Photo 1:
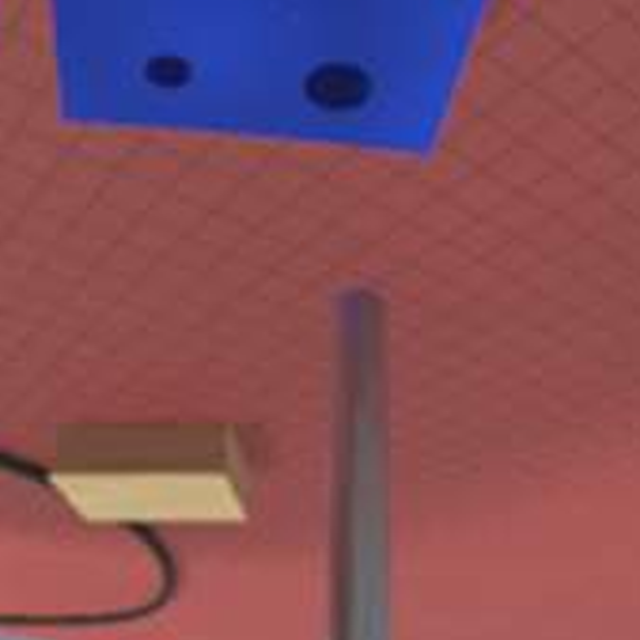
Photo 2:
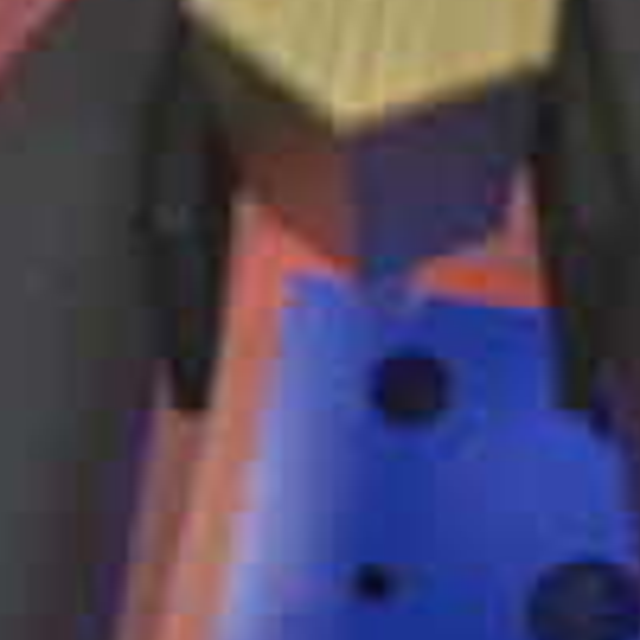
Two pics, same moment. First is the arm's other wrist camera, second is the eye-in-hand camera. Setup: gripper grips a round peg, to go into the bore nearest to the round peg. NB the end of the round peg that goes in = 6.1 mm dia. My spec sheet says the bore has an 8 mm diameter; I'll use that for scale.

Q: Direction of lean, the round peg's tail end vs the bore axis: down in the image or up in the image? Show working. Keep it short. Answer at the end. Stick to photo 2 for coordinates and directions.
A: Tip at (384, 291)
50 mm back along its center line: (384, 97)
If it were straight, that would be at (385, 131)
The difference has a component of 34.0 px up in the image
At about 17.95 px/mm, that's 34.0 / 17.95 = 1.9 mm
Its tail end leans asin(1.9 / 50) = 2° that way, so its tip points down in the image
Answer: Up

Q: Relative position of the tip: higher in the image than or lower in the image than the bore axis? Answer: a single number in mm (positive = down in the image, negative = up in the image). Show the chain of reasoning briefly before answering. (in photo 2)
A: Tip at (384, 291), bore at (409, 389)
Gap along the axis ≈ 25.5 mm
Pushed straight in, it lands at (383, 335)
Its miss has a component of 54.0 px up in the image
Scale that way ≈ 9.91 px/mm
Offset = 54.0 / 9.91 = 5.4 mm
Answer: -5.4

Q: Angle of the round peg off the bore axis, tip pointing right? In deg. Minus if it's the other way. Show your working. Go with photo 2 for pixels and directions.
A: Tip at (384, 291)
50 mm back along its center line: (384, 97)
If it were straight, that would be at (385, 131)
The difference has a component of 0.9 px left
At about 19.2 px/mm, that's 0.9 / 19.2 = 0.0 mm
Its tail end leans asin(0.0 / 50) = 0° that way
Answer: 0
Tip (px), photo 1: (359, 299)
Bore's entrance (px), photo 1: (338, 88)
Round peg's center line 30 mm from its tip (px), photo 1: (359, 582)
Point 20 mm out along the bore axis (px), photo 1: (336, 225)
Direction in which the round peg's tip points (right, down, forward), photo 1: [0.00, -0.93, 0.38]
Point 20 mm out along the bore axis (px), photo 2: (413, 363)
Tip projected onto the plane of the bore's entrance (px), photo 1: (359, 119)
